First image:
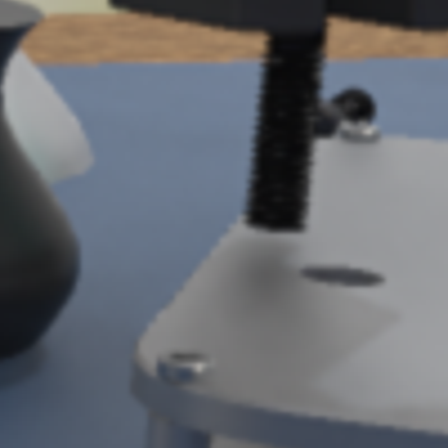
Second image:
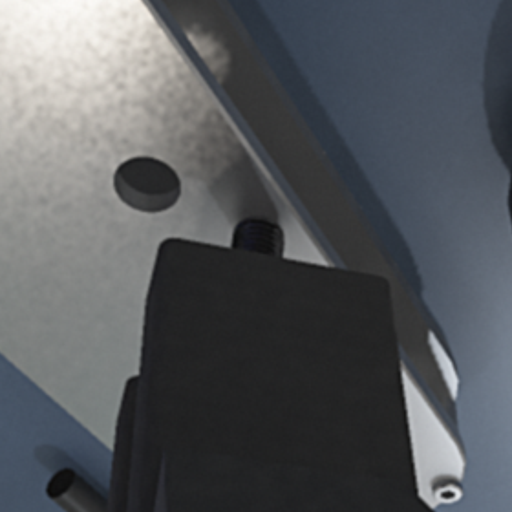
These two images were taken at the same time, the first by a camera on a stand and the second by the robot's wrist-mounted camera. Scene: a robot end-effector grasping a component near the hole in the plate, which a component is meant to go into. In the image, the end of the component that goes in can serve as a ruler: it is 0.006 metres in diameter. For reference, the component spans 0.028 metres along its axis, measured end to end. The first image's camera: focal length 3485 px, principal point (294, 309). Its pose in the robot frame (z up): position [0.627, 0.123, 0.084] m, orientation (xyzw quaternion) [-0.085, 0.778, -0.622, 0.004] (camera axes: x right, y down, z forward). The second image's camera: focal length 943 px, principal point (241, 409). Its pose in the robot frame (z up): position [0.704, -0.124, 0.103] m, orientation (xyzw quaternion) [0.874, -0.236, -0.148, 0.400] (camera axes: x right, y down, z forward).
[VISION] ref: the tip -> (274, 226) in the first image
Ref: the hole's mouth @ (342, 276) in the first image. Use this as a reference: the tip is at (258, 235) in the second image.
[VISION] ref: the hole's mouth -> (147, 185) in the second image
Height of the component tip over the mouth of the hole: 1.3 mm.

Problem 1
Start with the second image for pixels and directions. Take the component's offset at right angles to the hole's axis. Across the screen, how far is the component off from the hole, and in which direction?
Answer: 13.0 mm to the right
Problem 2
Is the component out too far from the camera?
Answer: Yes
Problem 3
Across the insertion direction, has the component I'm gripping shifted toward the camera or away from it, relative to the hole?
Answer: It has shifted away from the camera.
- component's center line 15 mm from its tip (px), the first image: (293, 62)
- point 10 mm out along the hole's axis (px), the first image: (354, 162)
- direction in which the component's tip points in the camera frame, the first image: [-0.11, 0.96, 0.24]
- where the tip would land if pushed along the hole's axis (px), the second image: (259, 228)
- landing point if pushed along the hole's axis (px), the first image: (273, 240)
